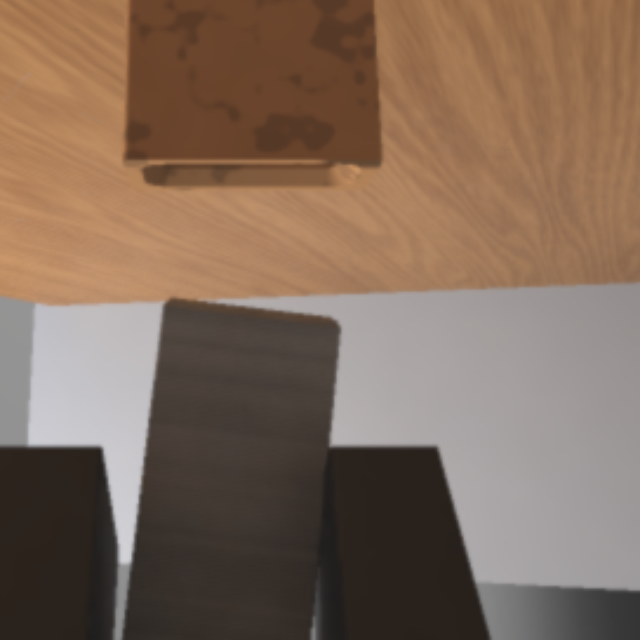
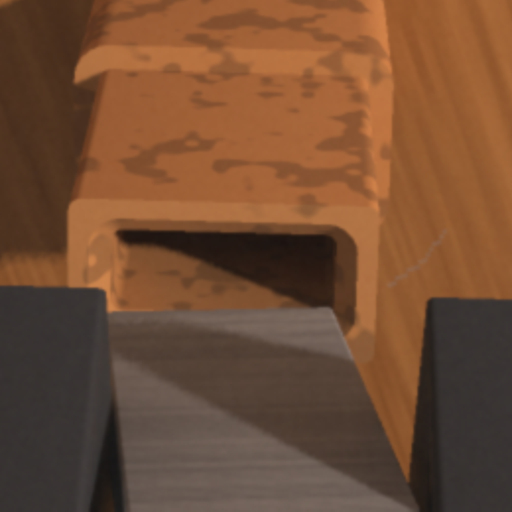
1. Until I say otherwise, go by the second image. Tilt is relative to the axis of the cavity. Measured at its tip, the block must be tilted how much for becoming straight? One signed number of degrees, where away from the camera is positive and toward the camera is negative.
-9°
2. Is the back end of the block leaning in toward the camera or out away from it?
toward
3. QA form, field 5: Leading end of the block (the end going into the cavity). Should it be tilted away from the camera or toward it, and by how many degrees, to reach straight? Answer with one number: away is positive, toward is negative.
-9°
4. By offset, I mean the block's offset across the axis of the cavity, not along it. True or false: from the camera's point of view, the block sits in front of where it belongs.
True
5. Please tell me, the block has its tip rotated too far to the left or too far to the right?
Too far to the left.
